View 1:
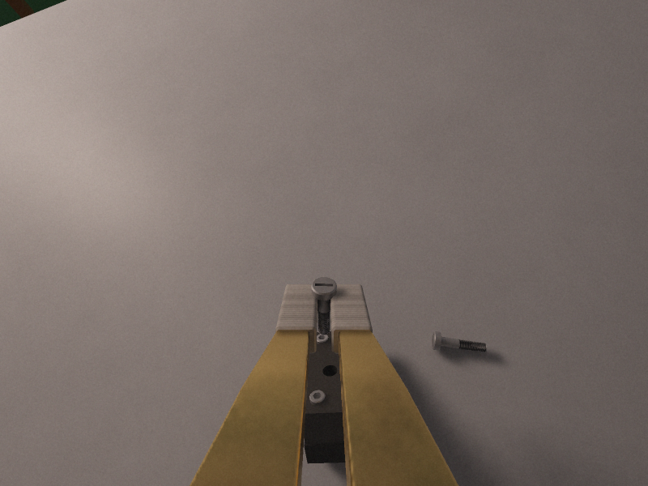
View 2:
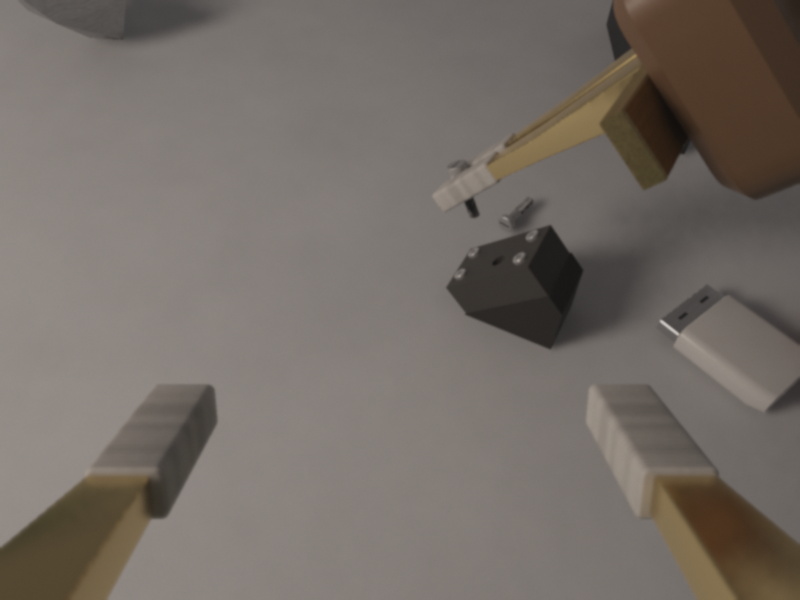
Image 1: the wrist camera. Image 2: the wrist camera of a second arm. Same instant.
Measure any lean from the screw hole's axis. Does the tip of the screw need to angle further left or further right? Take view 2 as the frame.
Further right
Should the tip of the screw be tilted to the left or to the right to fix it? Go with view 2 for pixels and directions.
The tip should be tilted to the right.
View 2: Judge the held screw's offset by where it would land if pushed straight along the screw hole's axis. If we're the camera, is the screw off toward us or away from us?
toward us
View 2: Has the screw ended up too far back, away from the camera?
No
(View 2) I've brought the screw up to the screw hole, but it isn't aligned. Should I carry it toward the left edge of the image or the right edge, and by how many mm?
The left edge, 2.6 mm
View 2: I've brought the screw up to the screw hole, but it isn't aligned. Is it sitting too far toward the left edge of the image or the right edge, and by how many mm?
The right edge, 2.6 mm
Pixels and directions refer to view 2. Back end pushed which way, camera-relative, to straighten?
Away from the camera.
